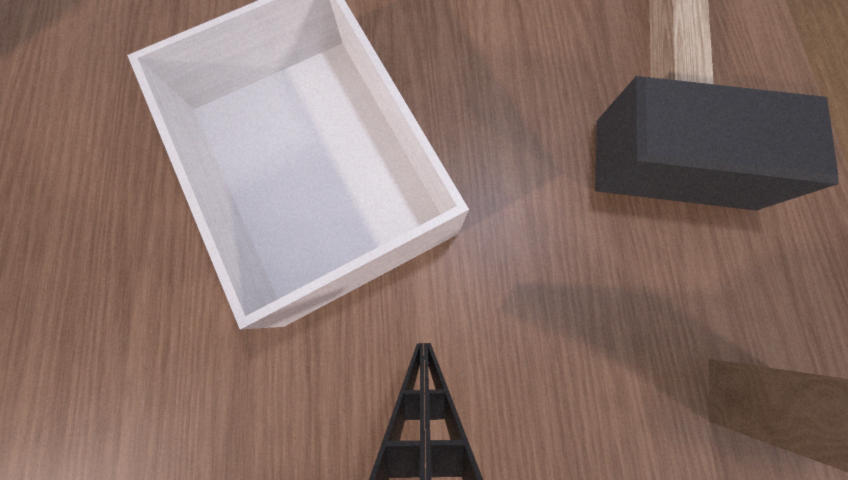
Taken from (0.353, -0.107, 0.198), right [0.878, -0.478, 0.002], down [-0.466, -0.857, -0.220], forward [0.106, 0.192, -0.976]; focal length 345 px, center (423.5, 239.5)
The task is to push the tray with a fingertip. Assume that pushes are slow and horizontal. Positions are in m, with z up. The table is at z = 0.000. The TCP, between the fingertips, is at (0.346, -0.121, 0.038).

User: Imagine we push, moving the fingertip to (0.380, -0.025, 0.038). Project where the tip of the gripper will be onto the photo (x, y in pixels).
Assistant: (393, 145)

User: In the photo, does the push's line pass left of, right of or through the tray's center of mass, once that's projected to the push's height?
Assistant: Right of it

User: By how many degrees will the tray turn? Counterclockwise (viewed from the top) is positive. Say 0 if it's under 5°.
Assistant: 23

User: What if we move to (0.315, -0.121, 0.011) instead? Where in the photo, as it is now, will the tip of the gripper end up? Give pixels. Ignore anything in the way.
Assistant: (370, 377)
